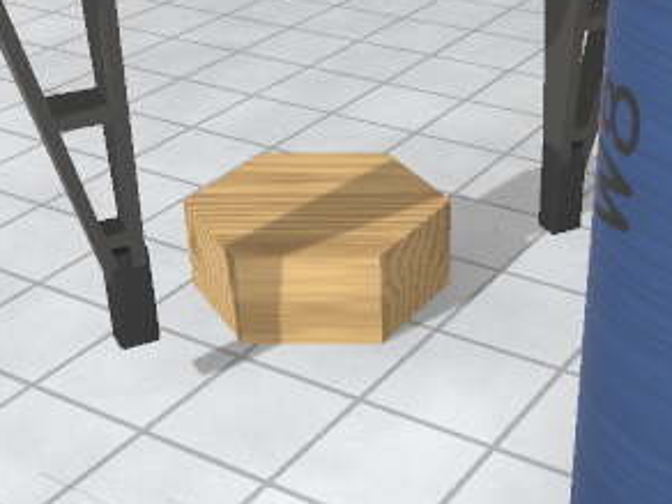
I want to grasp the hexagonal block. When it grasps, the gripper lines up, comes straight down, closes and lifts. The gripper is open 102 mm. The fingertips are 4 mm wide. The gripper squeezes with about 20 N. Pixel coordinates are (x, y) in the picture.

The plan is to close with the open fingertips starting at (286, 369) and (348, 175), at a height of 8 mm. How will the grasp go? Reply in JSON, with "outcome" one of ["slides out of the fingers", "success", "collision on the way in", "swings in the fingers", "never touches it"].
{"outcome": "success"}
